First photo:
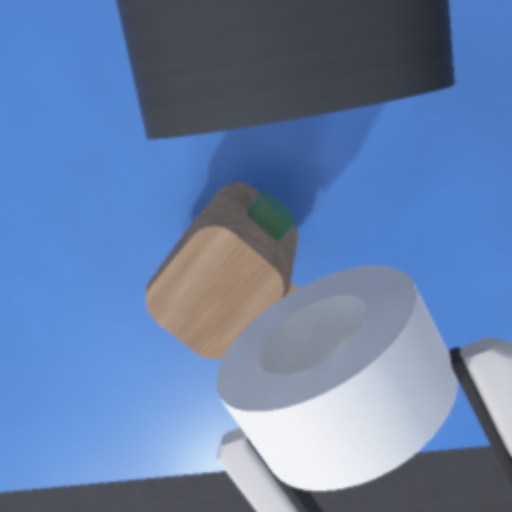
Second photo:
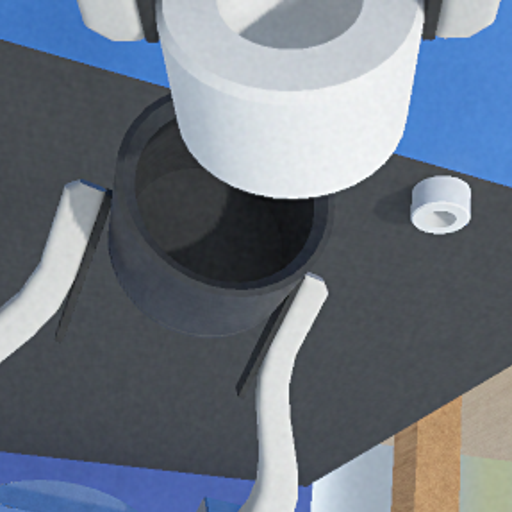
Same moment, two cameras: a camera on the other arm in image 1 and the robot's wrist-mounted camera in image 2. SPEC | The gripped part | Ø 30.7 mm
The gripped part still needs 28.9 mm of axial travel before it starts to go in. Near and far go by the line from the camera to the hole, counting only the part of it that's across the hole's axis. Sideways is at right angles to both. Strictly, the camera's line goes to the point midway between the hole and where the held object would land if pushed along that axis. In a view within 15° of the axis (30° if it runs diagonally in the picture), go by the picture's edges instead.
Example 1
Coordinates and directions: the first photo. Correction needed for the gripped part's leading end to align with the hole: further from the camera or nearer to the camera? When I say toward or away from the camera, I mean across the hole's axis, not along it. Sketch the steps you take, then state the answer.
The first photo: leading end at [311, 333], hole at [297, 110]
The second photo: leading end at [292, 105], hole at [230, 189]
Let g be the gap along the axis, d the offset away from the first photo's camera, and s the offset to the right in the first photo
s ≈ -2.6 mm
In the first photo it looks 28.9 mm out along the axis: 1.0 g - 0.04 d = 28.9
In the second photo it looks 13.3 mm out along the axis: 0.49 g + 0.85 d - 0.16 s = 13.3
Solving: g = 28.8 mm, d = -1.5 mm
So: Further
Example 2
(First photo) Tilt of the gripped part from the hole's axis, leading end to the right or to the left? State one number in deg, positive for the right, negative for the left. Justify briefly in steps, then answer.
Leading end at [311, 333]
10 mm back along its center line: [343, 386]
If it were straight, that would be at [321, 398]
The difference has a component of 23.4 px to the right
At about 7.01 px/mm, that's 23.4 / 7.01 = 3.3 mm
Its rear end leans asin(3.3 / 10) = 19° that way, so its leading end points to the left
So: -19
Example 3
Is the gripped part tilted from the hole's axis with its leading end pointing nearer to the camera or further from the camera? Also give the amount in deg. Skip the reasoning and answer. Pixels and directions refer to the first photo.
10° nearer
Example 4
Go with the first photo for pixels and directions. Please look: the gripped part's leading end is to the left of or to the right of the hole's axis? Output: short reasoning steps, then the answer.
Leading end at [311, 333], hole at [297, 110]
Gap along the axis ≈ 28.9 mm
Pushed straight in, it lands at [277, 114]
Its miss has a component of 21.0 px to the left
Scale that way ≈ 8.08 px/mm
Offset = 21.0 / 8.08 = 2.6 mm
So: Left
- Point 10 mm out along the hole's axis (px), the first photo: [309, 190]
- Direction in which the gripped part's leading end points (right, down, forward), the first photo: [-0.49, -0.75, -0.45]
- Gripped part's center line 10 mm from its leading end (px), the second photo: [290, 39]
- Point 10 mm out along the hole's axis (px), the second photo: [243, 160]
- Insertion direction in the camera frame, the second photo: [-0.32, 0.16, 0.94]
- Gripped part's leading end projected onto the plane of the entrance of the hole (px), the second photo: [243, 202]
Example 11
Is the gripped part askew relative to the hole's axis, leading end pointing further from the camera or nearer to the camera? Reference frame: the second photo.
Nearer
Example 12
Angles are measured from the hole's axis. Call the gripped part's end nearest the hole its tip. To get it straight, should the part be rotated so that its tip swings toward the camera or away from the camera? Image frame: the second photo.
Away from the camera
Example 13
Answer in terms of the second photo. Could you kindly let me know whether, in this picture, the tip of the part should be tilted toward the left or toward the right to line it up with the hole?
The tip should be tilted toward the left.
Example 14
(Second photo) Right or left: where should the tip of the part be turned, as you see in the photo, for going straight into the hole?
left
